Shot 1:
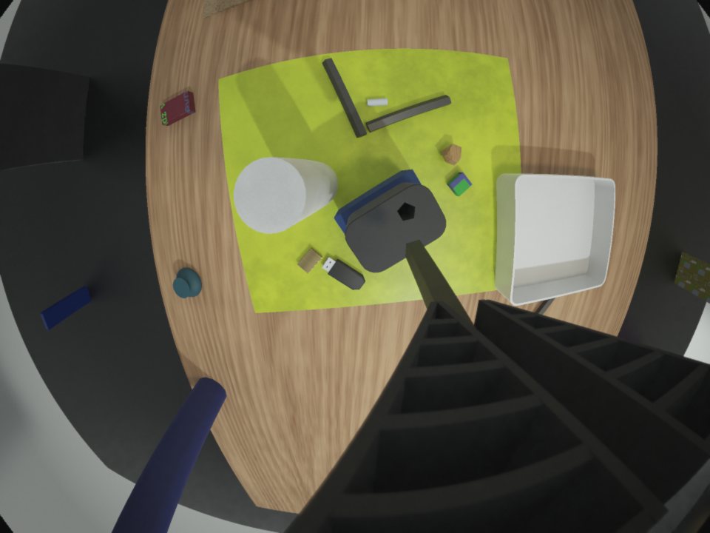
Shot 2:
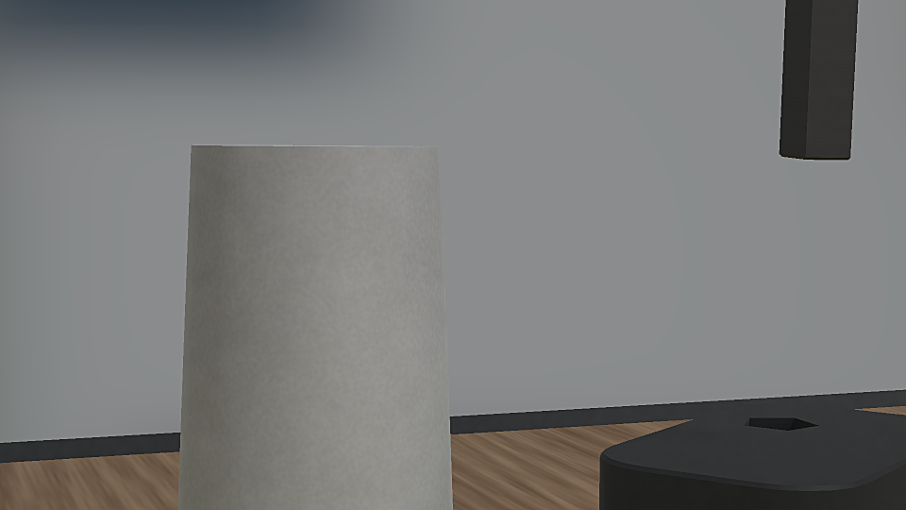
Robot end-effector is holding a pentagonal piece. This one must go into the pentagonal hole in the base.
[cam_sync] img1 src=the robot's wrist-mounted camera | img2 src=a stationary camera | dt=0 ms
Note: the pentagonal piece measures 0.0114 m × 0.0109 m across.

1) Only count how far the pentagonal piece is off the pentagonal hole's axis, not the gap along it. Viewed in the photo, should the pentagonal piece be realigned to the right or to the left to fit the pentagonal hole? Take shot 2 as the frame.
Left
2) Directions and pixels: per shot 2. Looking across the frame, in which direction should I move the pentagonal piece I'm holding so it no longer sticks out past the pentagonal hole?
To the left.
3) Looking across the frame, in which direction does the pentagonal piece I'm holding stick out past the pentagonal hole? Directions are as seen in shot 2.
To the right.
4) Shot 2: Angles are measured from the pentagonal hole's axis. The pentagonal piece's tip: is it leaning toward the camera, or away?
away
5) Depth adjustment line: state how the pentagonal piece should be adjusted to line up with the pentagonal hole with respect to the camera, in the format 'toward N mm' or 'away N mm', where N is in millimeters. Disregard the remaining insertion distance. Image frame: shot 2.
away 12.9 mm
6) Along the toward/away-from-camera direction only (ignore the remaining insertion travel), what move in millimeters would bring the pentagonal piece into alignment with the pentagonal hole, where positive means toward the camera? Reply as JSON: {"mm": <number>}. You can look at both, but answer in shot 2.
{"mm": -12.9}
